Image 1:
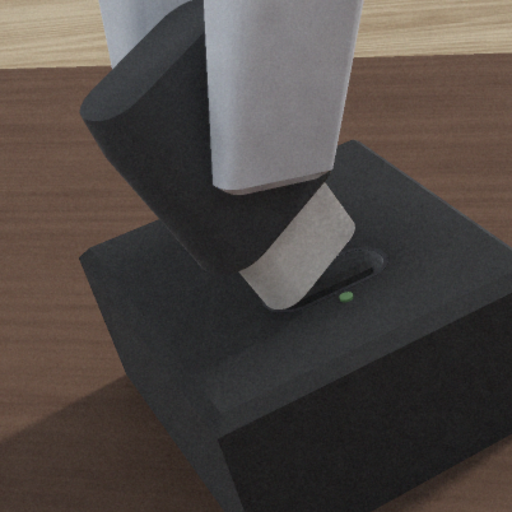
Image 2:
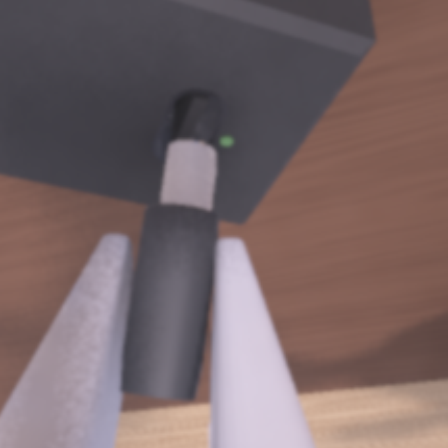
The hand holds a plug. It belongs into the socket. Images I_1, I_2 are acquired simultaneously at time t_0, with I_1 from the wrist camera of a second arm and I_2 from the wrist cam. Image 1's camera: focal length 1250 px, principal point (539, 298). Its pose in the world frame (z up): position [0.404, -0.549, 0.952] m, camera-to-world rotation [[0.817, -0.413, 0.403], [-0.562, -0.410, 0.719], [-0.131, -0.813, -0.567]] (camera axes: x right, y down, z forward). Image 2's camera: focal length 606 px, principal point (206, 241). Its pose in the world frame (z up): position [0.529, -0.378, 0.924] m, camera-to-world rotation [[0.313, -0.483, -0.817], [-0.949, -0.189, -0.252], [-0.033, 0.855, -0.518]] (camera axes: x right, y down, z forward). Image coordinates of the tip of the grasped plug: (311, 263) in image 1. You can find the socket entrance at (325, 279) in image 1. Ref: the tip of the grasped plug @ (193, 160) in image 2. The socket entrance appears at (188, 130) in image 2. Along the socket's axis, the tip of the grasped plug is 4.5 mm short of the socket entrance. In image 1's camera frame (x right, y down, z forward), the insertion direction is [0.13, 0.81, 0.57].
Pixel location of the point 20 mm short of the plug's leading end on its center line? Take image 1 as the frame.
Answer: (235, 165)

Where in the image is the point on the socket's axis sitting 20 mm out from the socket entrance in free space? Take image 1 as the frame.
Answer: (292, 160)

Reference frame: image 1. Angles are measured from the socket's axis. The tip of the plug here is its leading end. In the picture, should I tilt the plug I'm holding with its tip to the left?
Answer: Yes

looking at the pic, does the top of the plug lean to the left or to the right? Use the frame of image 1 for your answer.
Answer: left

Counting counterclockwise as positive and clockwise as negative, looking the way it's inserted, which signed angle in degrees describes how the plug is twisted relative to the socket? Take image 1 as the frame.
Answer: 18°

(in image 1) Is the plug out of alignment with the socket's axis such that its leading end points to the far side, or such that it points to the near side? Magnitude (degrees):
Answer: far side, 6°

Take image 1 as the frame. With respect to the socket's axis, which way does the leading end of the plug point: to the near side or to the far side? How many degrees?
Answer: far side, 6°

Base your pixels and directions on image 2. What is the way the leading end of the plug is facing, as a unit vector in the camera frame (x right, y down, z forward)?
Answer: [0.13, -0.97, 0.22]

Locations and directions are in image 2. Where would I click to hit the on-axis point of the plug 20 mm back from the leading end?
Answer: (177, 276)

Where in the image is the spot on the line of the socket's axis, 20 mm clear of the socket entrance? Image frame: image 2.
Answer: (182, 230)

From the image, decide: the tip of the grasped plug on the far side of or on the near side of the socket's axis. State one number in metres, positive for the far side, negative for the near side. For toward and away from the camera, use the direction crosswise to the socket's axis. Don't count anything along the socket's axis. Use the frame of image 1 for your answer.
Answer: -0.0022

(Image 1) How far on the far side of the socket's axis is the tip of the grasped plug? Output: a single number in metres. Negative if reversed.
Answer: -0.0022

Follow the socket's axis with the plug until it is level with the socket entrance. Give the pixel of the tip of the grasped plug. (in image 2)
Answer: (194, 140)

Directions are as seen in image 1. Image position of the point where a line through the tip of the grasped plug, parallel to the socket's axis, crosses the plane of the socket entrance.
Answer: (318, 289)

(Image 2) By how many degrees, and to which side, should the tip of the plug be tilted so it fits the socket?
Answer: 4° to the left

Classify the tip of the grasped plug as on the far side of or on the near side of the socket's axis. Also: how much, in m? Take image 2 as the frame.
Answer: far side, 0.0024 m

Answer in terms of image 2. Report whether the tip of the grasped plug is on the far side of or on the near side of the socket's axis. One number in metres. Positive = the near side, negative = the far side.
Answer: -0.0024

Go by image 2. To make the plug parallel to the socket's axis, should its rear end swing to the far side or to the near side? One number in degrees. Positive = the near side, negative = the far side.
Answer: 18
